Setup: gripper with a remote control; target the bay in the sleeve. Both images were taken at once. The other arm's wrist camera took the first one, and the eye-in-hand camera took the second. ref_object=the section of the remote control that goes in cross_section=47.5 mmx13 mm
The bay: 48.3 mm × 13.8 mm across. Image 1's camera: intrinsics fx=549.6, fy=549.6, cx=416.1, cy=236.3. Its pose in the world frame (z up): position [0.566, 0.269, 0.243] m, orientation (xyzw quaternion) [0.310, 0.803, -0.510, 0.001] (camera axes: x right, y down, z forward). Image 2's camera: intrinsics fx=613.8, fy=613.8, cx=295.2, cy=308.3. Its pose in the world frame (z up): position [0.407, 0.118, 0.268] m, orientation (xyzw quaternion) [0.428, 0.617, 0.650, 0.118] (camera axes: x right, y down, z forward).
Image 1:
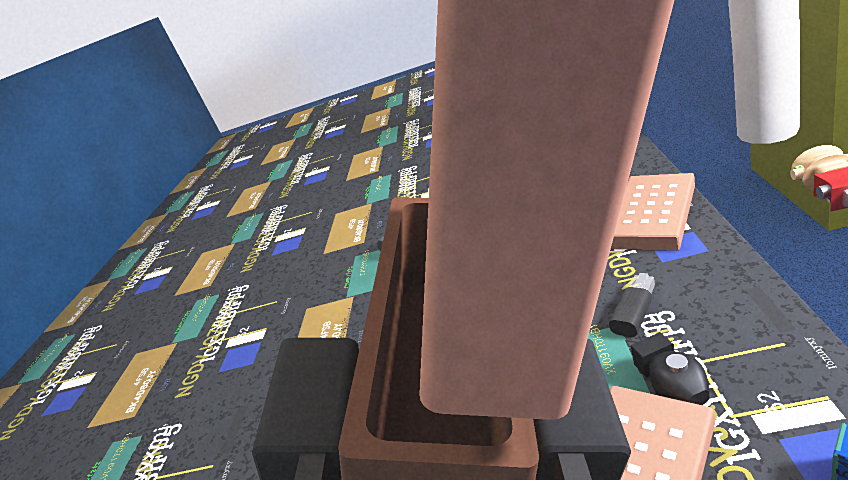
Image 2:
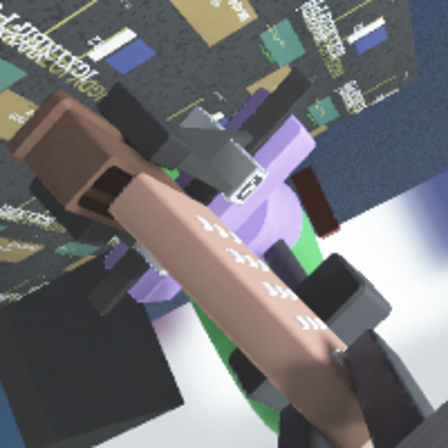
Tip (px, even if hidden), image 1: (479, 265)
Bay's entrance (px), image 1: (442, 288)
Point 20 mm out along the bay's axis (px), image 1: (448, 139)
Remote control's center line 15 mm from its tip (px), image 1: (492, 149)
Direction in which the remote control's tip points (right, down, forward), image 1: [-0.03, 0.85, 0.53]
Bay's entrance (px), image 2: (139, 206)
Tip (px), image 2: (162, 207)
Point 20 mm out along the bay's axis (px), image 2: (184, 256)
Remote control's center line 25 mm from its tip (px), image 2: (222, 268)
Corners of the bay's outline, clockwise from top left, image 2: (111, 163), (190, 207), (160, 238), (73, 204)
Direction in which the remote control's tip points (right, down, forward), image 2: [-0.69, -0.70, 0.18]
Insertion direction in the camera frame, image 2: [-0.67, -0.72, 0.20]
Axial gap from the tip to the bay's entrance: 5 mm
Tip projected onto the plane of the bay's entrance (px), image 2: (152, 196)
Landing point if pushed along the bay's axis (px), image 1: (477, 296)
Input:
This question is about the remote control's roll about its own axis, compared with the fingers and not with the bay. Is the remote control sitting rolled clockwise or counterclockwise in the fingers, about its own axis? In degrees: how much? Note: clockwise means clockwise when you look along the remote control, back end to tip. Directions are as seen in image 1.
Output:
1° counterclockwise
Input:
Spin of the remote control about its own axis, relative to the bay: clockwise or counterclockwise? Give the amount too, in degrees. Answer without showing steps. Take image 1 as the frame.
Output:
1° counterclockwise
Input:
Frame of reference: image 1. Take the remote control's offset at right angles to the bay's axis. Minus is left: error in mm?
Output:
4 mm
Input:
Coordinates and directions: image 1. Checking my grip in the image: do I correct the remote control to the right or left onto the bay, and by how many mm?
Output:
Left, 4 mm
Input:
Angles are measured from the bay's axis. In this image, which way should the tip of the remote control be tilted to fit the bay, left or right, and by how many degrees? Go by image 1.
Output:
Right, 2 degrees
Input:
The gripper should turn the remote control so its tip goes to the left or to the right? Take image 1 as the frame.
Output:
So the tip goes to the right.
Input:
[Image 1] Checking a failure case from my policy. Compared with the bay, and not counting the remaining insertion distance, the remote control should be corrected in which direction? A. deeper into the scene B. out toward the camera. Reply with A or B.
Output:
A
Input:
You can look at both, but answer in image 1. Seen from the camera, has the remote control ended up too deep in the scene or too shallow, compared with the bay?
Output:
Too shallow
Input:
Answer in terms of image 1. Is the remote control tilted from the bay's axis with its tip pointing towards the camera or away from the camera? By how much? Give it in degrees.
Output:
1° away
